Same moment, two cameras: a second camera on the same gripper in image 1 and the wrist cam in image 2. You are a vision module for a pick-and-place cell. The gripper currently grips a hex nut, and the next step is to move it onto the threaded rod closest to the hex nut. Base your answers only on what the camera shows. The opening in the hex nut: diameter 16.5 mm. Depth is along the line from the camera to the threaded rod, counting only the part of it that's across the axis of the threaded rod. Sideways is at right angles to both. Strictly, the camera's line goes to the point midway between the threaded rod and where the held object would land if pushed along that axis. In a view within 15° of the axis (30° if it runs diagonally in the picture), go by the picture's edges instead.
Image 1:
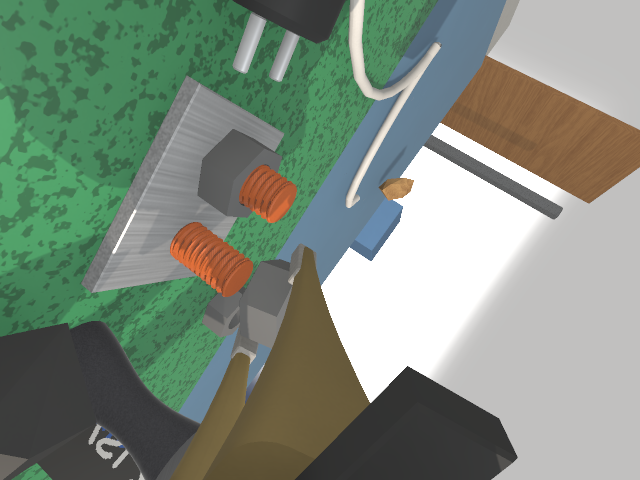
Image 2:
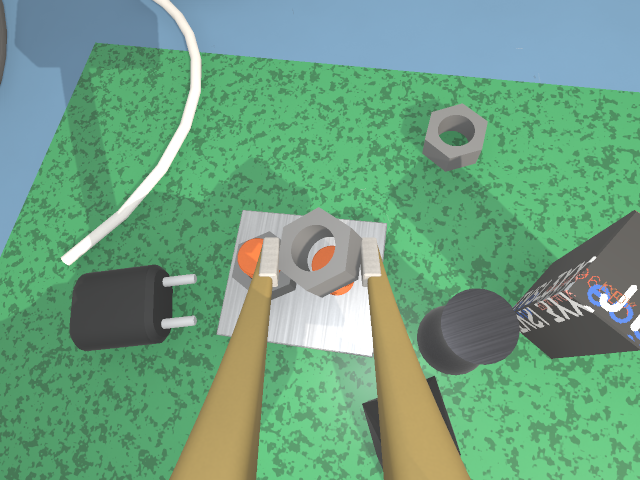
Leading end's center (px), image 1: [260, 295]
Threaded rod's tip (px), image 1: [239, 279]
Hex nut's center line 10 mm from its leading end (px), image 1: [285, 305]
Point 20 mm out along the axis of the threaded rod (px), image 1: [284, 313]
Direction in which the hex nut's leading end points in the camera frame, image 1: [-0.90, -0.30, 0.31]
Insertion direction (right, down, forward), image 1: [-0.80, -0.54, 0.25]
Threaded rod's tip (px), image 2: [330, 264]
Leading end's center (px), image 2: [327, 258]
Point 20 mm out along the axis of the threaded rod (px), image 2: [324, 249]
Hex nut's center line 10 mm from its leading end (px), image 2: [316, 250]
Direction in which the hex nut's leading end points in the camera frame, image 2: [0.40, 0.30, 0.87]
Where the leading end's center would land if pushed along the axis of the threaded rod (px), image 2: [330, 264]
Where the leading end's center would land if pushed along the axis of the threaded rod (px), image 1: [239, 279]
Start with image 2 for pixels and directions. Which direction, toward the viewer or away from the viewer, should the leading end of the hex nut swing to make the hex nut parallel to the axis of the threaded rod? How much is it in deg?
Away, 7°
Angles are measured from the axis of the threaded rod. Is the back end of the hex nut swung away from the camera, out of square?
Yes
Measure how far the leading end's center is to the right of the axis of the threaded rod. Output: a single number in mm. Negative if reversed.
0
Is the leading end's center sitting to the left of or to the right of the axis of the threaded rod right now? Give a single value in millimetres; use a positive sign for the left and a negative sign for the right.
0
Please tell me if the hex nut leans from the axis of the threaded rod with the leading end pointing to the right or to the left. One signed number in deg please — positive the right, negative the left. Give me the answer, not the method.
14
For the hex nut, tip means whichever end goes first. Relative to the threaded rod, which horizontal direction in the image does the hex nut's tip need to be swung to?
Left
